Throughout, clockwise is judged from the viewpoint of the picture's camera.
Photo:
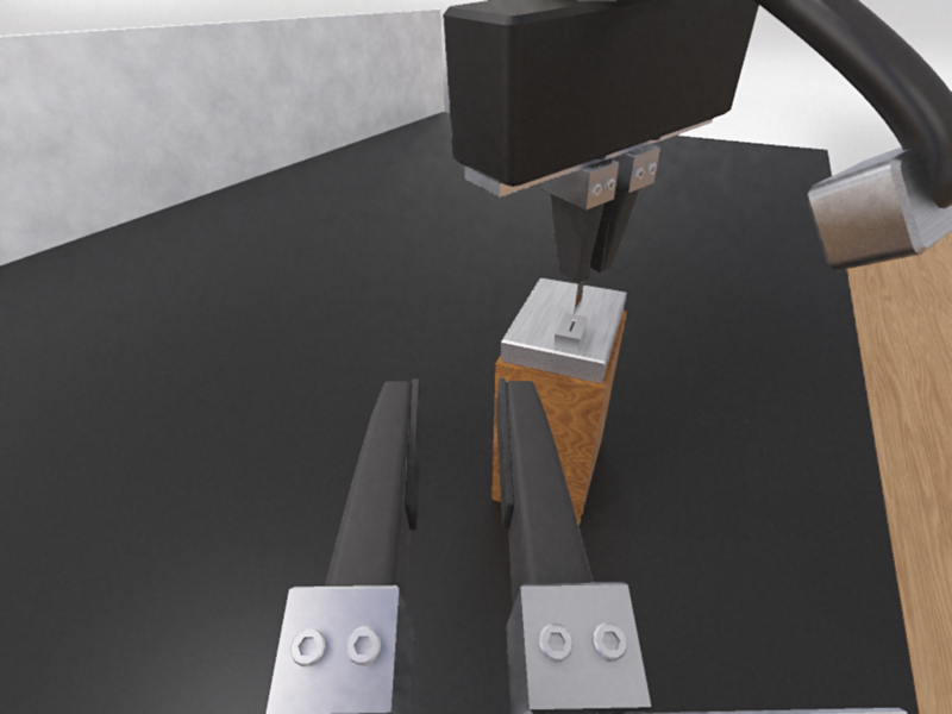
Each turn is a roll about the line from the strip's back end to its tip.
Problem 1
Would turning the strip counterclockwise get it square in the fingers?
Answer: no
